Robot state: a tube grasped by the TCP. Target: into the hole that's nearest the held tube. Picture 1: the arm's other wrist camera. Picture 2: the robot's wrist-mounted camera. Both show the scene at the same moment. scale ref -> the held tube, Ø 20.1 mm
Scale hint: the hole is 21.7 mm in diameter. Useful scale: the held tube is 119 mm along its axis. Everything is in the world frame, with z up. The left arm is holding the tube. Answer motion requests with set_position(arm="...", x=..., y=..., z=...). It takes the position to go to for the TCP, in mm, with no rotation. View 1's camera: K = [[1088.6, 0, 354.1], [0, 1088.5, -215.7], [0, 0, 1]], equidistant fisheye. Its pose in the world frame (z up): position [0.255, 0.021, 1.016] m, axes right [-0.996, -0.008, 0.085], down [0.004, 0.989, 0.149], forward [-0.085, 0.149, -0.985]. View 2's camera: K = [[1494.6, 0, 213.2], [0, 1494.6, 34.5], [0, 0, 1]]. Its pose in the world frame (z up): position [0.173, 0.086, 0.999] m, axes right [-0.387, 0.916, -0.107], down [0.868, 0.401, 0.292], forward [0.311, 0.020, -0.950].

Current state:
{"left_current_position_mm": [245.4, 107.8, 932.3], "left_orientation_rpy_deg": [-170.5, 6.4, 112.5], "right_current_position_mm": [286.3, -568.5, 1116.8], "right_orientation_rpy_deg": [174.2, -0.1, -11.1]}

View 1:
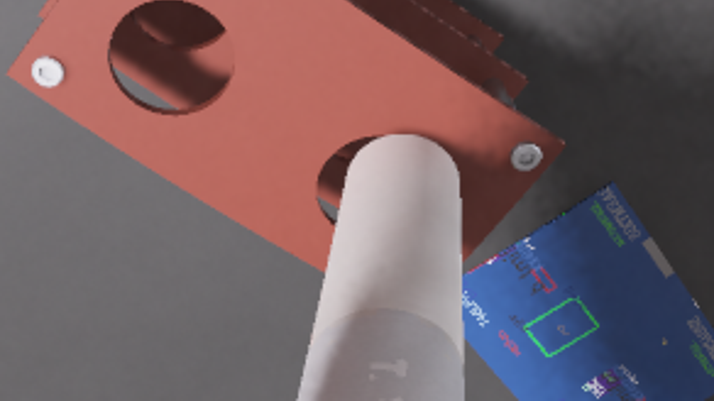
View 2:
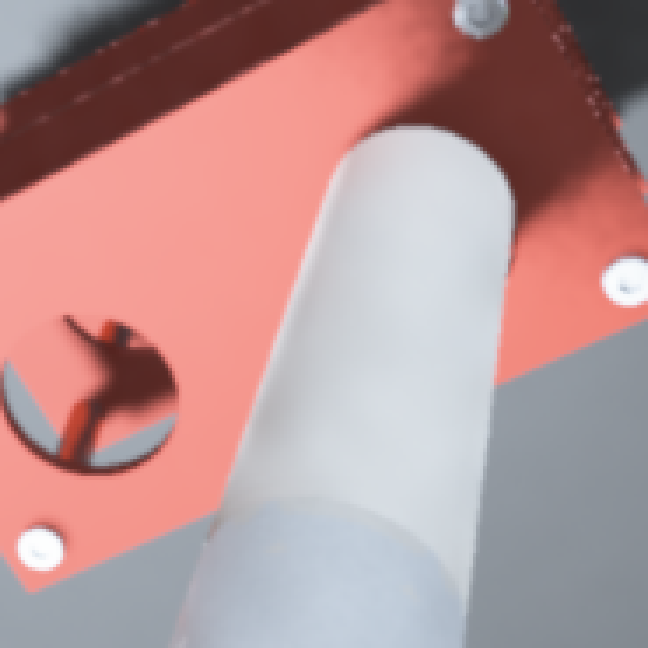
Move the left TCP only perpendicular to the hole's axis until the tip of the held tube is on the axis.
set_position(arm="left", x=249.9, y=109.8, z=932.3)
